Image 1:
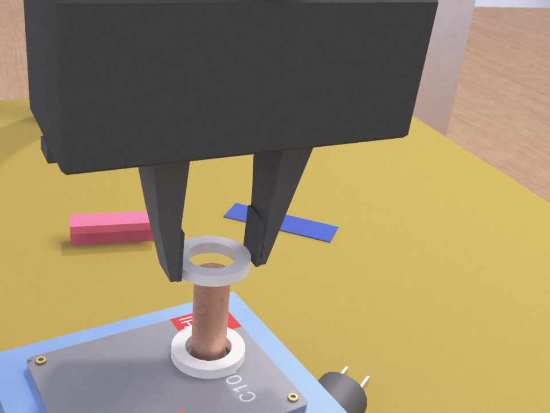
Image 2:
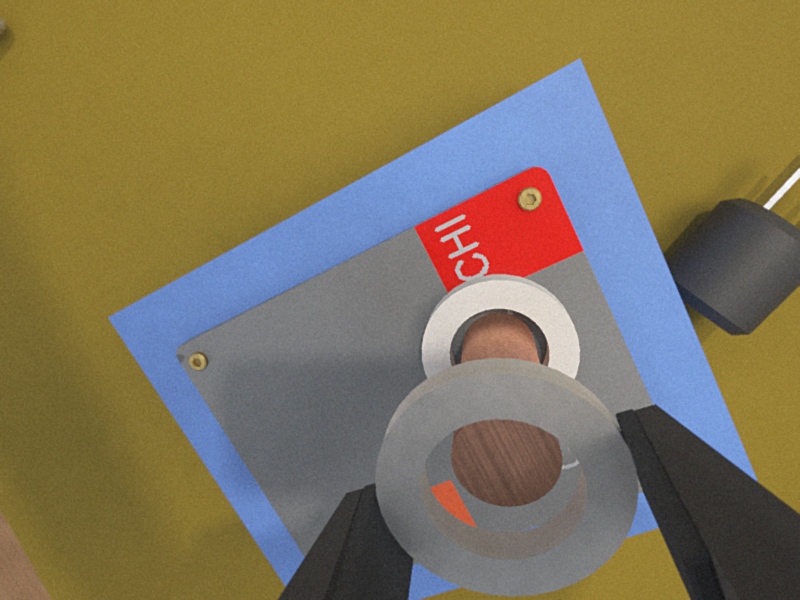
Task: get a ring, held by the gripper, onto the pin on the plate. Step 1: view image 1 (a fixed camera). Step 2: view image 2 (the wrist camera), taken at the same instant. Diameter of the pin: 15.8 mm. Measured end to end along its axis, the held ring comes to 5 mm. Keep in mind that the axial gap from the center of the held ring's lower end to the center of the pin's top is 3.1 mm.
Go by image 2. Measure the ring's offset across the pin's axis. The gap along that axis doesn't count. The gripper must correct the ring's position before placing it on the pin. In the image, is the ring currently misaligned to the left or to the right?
To the left
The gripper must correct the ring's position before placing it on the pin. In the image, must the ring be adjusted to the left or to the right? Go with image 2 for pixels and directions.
To the right
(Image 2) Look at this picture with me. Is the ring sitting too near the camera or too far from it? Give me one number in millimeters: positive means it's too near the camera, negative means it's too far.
+0.7 mm
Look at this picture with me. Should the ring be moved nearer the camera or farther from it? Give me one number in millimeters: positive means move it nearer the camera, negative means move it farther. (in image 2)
-0.7 mm
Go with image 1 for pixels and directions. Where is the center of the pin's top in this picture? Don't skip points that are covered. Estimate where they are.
(212, 272)
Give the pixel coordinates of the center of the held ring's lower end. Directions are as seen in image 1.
(211, 265)
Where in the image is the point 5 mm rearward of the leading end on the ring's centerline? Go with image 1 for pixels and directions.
(211, 255)
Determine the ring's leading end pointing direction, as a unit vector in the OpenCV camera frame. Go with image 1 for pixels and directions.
[-0.09, 0.89, 0.45]
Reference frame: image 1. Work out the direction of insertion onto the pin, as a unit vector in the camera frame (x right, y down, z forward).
[-0.09, 0.89, 0.45]
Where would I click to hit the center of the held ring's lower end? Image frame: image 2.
(500, 468)
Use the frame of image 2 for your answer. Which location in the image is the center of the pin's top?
(505, 460)
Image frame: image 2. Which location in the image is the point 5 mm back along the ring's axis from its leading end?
(501, 491)
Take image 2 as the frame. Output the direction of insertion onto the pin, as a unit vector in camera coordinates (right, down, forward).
[0.15, -0.28, 0.95]
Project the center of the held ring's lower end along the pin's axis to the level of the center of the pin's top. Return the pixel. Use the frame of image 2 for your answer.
(500, 456)
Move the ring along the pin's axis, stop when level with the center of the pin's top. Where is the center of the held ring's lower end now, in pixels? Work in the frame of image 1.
(210, 271)
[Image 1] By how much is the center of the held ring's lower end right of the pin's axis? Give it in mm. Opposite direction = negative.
-0.9
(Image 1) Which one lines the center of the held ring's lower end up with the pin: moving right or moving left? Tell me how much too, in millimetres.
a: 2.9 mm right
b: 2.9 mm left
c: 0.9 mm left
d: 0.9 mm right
d
